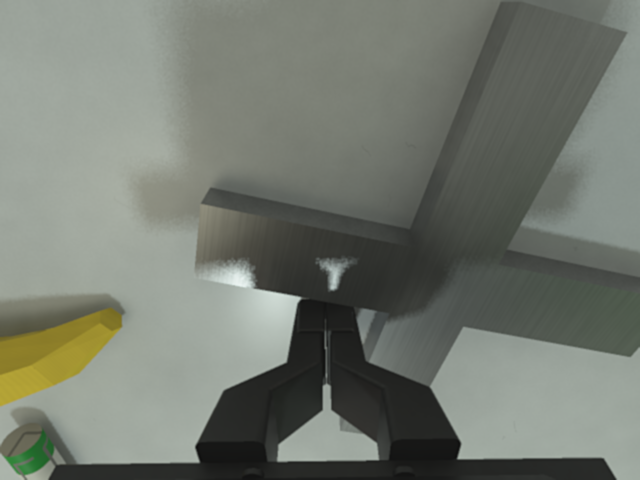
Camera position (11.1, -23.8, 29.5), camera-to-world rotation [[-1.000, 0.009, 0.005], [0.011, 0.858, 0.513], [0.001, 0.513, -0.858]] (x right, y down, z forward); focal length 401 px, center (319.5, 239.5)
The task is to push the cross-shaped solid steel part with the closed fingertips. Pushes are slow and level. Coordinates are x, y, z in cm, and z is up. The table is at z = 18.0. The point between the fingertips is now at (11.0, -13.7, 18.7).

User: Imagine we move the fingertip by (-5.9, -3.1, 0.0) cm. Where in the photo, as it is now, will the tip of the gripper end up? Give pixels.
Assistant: (507, 252)

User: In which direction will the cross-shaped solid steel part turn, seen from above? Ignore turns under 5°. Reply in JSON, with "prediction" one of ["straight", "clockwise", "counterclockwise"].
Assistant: {"prediction": "straight"}

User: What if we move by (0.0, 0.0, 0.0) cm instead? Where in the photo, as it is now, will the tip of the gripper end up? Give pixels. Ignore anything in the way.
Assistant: (326, 327)

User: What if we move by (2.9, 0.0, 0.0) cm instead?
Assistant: (245, 327)
